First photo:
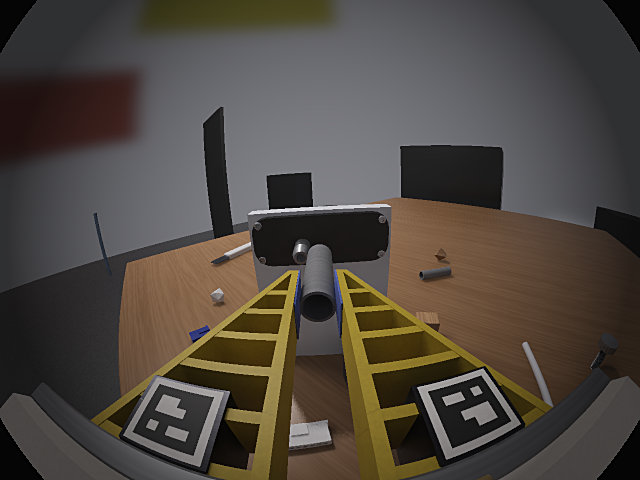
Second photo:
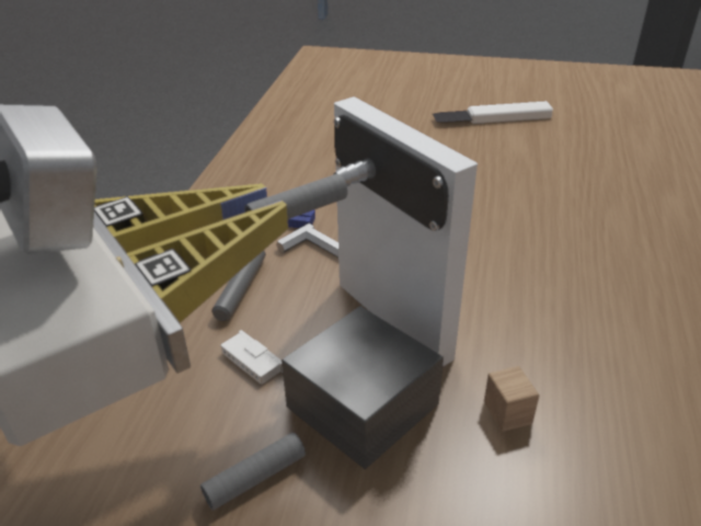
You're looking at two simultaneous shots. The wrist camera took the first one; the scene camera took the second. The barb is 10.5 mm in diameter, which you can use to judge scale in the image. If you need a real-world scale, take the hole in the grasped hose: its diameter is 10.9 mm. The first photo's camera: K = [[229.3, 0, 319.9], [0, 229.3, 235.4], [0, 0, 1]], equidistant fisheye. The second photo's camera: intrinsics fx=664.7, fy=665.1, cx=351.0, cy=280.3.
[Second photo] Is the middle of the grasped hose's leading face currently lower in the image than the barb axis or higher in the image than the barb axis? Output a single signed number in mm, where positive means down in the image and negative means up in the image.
3.6
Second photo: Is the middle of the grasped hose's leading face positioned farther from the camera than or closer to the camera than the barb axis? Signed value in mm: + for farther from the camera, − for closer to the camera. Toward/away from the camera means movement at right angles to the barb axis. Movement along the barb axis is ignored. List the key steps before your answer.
The second photo: leading end at (340, 186), barb at (337, 179)
The first photo: leading end at (319, 255), barb at (300, 258)
Let g be the gap along the axis, d the offset away from the second photo's camera, and s the offset downward in the second photo
s ≈ 3.6 mm
In the second photo it looks -0.5 mm out along the axis: 0.87 g + 0.49 d = -0.5
In the first photo it looks 9.9 mm across the axis (right is positive): -0.68 d + 0.73 s = 9.9
Solving: g = 5.4 mm, d = -10.7 mm
So: -10.7
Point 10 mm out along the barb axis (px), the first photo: (299, 264)
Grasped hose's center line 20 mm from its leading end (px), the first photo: (319, 271)
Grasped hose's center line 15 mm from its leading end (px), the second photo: (315, 195)
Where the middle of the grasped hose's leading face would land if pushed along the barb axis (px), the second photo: (349, 183)
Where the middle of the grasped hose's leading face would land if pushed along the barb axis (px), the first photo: (319, 252)
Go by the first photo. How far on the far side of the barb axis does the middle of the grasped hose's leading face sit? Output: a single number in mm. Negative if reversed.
-4.3
